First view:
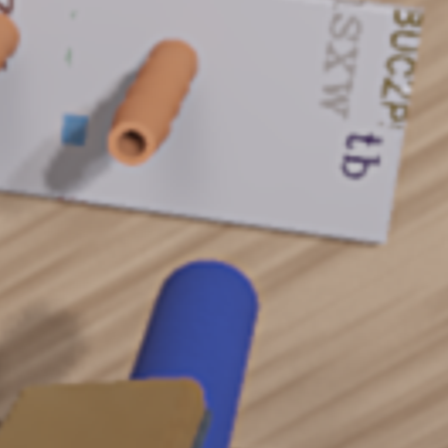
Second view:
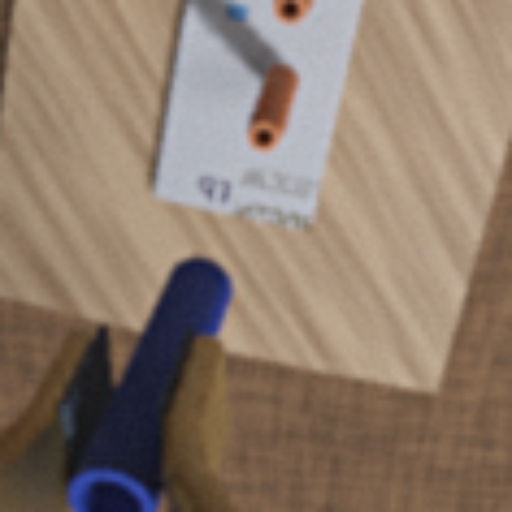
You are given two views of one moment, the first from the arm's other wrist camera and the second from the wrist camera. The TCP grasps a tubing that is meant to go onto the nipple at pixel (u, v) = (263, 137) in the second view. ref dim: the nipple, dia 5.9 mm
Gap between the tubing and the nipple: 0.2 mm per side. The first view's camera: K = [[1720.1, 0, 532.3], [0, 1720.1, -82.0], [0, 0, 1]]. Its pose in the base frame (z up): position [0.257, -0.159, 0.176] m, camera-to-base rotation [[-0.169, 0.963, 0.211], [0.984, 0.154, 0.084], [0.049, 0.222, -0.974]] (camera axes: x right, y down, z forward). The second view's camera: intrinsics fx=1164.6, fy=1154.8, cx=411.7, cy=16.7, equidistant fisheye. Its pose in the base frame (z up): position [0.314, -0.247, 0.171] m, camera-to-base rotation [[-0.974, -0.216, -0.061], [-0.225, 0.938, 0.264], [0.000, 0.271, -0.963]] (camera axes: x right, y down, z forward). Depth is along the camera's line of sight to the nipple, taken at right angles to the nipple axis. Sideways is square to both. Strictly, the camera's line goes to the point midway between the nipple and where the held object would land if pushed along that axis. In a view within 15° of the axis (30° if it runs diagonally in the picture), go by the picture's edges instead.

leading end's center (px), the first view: (208, 304)
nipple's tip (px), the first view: (131, 143)
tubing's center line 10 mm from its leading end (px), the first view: (191, 364)
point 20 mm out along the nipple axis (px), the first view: (90, 223)
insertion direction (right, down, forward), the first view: [-0.05, -0.22, 0.97]
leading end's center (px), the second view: (200, 284)
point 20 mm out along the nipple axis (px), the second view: (244, 193)
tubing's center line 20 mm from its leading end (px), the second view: (167, 367)
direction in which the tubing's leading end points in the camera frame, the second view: [0.03, -0.27, 0.96]
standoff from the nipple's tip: 26.1 mm
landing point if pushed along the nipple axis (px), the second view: (229, 201)
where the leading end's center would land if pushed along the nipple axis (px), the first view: (243, 189)

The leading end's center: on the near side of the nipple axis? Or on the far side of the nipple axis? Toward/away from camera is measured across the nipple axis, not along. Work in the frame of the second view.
far side

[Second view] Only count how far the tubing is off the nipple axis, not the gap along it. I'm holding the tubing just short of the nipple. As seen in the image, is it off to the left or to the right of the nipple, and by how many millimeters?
To the left, 1.7 mm

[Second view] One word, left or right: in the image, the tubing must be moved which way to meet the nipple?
right

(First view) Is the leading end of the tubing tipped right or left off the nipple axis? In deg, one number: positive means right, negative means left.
-0.9

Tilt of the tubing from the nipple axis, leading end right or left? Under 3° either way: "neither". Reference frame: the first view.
neither
